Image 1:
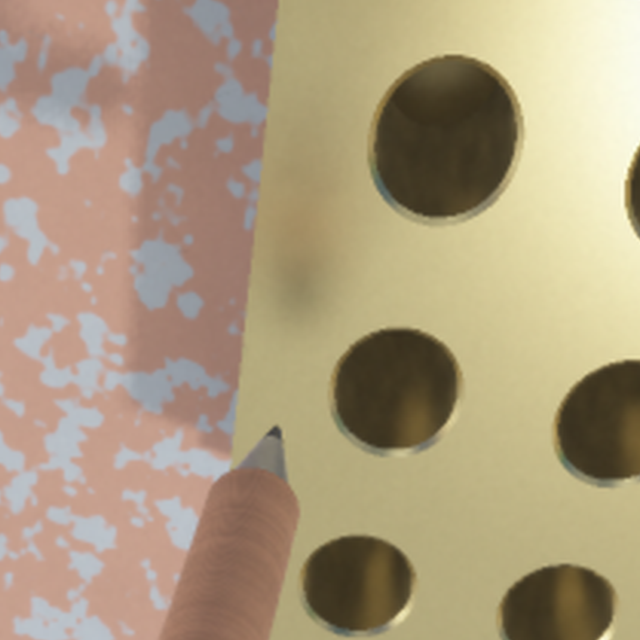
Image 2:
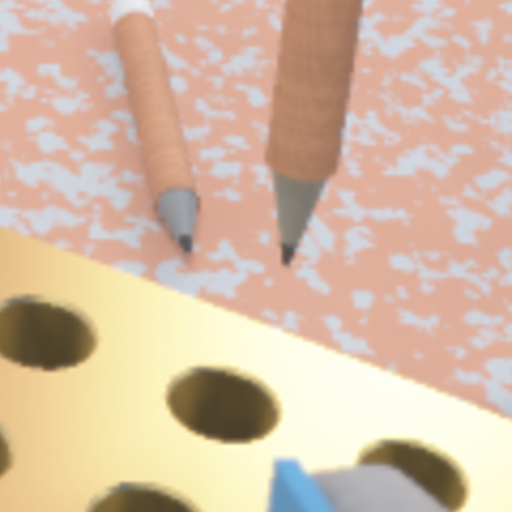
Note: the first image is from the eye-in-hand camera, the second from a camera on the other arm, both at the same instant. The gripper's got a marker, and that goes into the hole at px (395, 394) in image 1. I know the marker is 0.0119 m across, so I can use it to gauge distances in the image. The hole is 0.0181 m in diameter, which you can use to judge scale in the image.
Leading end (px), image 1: (276, 429)
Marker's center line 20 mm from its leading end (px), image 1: (251, 512)
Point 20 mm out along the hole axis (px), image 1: (392, 458)
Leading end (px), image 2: (286, 264)
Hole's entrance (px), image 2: (224, 403)
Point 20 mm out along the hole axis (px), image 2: (246, 308)
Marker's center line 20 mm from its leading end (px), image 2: (302, 158)
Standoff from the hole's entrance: 19 mm
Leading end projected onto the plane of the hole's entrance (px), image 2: (264, 352)
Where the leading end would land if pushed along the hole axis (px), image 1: (287, 370)

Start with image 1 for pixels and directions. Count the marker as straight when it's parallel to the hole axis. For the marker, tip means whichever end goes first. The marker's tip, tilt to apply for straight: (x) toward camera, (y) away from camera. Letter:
y

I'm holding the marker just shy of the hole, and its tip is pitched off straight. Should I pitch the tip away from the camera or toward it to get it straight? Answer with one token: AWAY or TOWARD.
AWAY

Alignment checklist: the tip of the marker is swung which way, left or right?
right

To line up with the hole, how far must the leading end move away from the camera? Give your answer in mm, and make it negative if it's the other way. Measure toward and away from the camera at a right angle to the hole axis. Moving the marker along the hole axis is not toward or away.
2

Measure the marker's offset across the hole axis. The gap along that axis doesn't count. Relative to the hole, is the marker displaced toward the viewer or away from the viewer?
Toward the viewer

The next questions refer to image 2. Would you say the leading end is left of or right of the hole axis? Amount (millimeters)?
Right, 5 mm

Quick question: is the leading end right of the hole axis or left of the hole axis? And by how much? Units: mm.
Right, 5 mm
